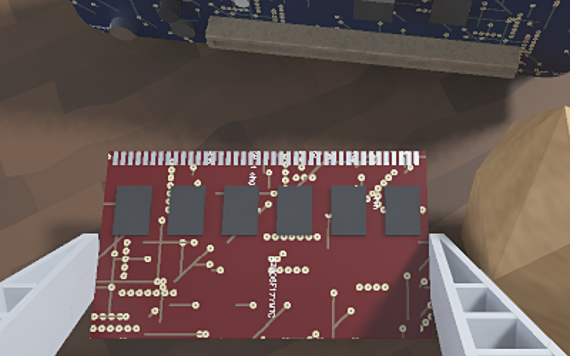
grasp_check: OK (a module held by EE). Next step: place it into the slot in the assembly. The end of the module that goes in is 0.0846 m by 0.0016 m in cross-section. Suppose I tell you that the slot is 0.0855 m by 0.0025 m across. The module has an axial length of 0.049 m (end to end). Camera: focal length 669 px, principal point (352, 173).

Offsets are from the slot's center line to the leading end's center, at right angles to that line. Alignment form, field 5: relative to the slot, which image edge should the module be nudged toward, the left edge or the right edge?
Right edge
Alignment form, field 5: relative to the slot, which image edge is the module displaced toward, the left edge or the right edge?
Left edge
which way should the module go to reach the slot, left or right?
right
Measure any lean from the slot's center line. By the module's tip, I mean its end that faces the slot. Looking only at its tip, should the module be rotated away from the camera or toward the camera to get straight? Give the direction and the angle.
Away from the camera, 6°
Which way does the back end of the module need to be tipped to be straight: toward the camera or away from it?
The back end needs to be tipped toward the camera.
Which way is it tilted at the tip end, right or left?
left
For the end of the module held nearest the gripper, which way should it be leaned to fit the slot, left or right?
left
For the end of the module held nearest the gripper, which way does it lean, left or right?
right
